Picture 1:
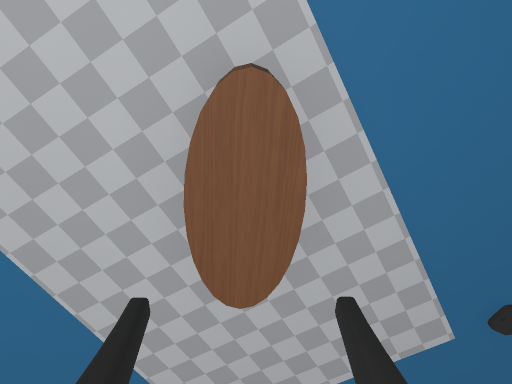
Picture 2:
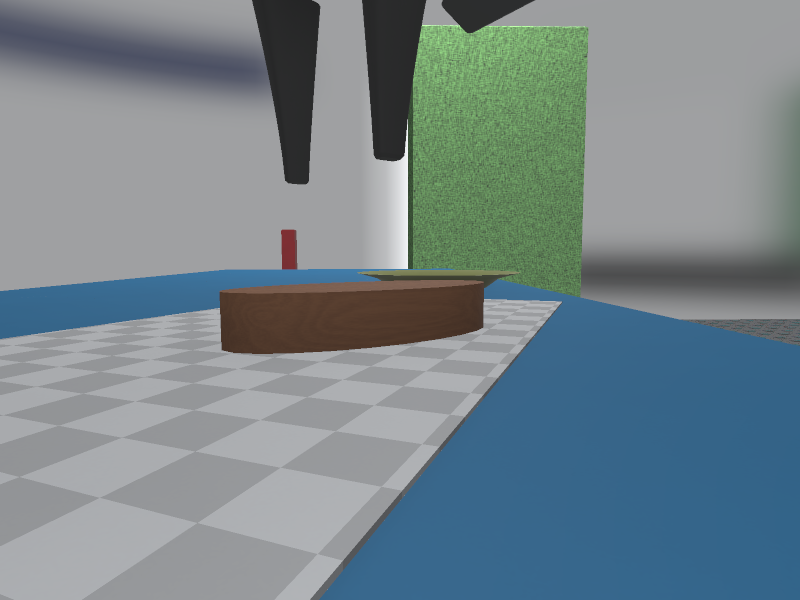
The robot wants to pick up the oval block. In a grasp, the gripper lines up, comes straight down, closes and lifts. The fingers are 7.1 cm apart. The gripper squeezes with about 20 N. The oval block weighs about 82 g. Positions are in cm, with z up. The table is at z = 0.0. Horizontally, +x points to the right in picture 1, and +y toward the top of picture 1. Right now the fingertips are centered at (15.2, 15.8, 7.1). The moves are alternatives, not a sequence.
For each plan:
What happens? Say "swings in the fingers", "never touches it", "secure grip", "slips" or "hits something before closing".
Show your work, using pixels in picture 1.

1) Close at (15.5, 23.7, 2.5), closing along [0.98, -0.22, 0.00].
Open fingertips: (160, 53) and (331, 93)
Their height above the table: 2.5 cm
Way in: clear.
Between the pads: nothing. They close 0.2 cm short of it.
Answer: never touches it

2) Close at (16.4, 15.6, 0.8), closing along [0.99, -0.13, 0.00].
Open fingertips: (203, 219) and (329, 231)
Their height above the table: 0.8 cm
Way in: a finger hits the oval block at (200, 228).
Answer: hits something before closing

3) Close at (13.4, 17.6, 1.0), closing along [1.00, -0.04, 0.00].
Open fingertips: (141, 192) and (277, 195)
Their height above the table: 1.0 cm
Way in: a finger hits the oval block at (278, 211).
Answer: hits something before closing
